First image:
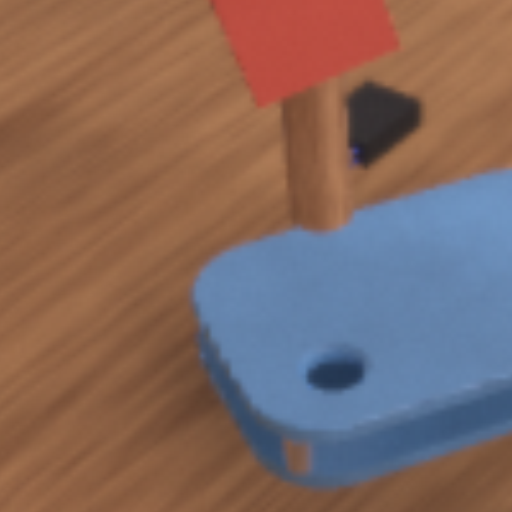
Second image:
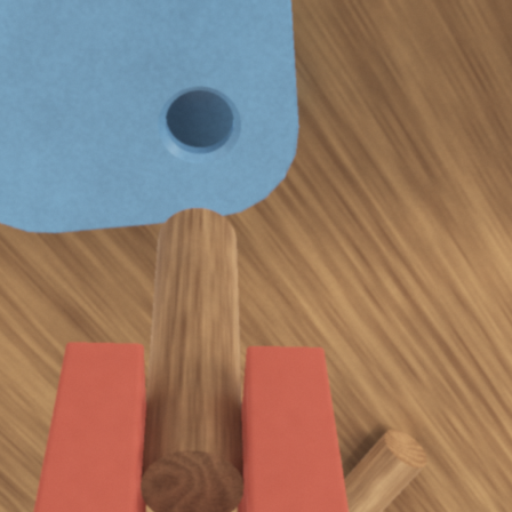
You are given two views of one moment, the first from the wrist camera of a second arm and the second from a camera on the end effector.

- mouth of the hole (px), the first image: (333, 366)
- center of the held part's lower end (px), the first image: (321, 213)
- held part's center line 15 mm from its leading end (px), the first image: (315, 132)
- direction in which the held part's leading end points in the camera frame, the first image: [0.07, 0.67, 0.74]
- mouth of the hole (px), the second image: (199, 125)
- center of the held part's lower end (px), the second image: (197, 242)
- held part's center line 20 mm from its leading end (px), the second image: (195, 339)
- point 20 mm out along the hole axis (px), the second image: (198, 195)
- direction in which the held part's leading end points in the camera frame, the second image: [0.01, -0.65, 0.76]
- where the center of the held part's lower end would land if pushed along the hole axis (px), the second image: (199, 126)
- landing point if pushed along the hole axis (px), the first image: (333, 366)
